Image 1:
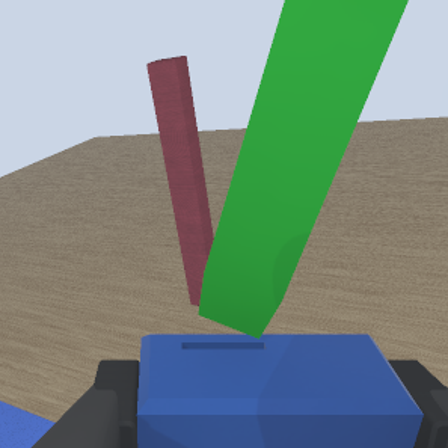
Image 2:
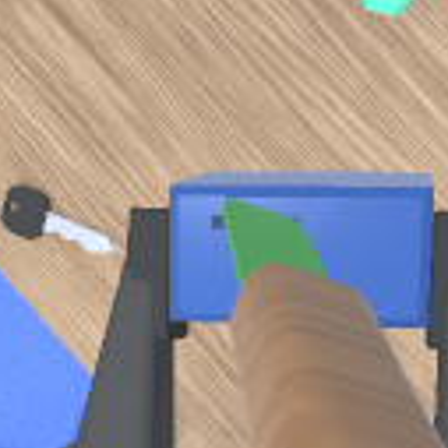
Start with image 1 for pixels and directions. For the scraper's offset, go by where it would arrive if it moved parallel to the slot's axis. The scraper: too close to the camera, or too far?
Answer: Too far
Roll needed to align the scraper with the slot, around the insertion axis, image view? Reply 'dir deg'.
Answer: ccw 21
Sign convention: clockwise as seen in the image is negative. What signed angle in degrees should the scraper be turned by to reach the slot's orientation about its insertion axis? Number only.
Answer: 21
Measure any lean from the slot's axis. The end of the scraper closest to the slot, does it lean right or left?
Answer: It leans left.
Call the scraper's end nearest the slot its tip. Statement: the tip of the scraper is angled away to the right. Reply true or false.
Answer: false
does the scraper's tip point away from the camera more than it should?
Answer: yes
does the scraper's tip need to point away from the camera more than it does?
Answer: no
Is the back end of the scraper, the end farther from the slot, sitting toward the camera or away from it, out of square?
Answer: Toward the camera
